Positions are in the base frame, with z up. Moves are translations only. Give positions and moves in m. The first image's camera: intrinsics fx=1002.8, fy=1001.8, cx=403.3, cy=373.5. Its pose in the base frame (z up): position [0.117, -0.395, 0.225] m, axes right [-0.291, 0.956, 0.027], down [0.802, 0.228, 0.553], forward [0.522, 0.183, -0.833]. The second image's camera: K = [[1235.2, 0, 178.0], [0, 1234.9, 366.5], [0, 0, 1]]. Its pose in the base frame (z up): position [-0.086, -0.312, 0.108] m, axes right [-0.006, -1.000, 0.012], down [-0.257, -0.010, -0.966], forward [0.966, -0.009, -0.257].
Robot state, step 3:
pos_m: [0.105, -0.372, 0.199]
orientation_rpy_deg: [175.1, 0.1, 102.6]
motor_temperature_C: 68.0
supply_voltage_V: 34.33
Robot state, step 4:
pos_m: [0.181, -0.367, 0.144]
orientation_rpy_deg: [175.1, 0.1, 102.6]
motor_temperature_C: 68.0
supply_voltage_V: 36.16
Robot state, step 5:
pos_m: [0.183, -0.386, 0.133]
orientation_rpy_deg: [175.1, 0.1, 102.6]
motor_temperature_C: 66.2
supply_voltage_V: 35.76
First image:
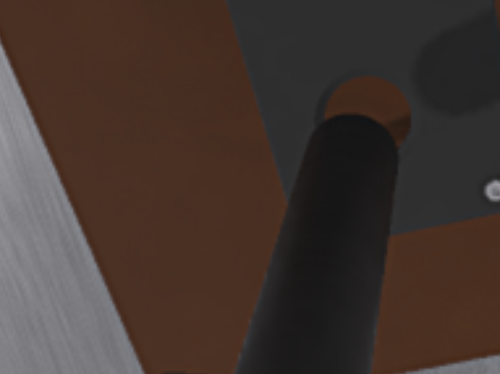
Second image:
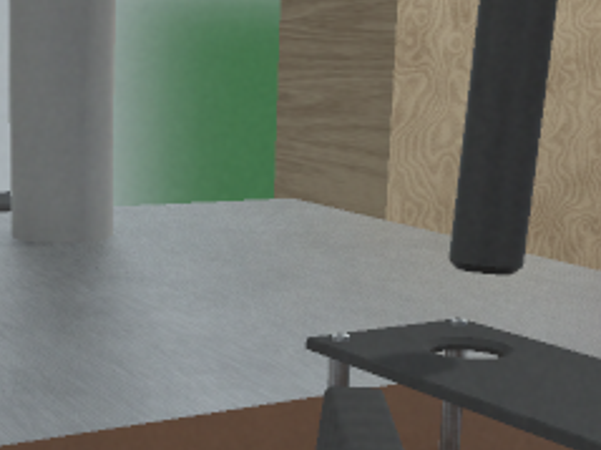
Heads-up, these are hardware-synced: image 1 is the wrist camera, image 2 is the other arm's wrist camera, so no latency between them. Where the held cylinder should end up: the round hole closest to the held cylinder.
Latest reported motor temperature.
66.2 C

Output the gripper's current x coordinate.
0.183

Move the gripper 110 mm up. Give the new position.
[0.183, -0.386, 0.243]
